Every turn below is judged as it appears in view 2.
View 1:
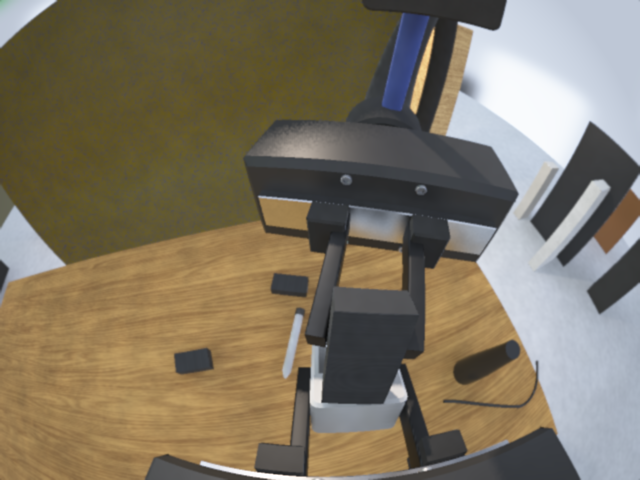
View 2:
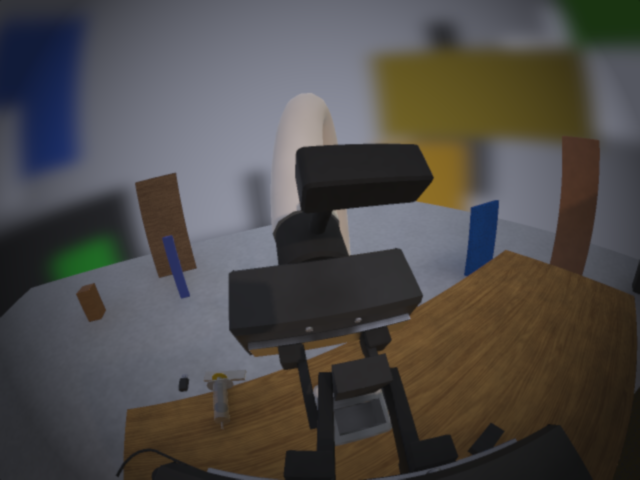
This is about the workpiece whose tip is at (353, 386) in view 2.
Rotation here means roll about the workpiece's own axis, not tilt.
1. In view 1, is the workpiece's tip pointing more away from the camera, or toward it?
Away
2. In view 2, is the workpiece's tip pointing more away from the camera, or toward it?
Away
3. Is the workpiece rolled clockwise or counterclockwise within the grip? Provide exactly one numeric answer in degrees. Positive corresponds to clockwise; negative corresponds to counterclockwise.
-9
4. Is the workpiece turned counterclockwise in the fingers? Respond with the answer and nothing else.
Yes
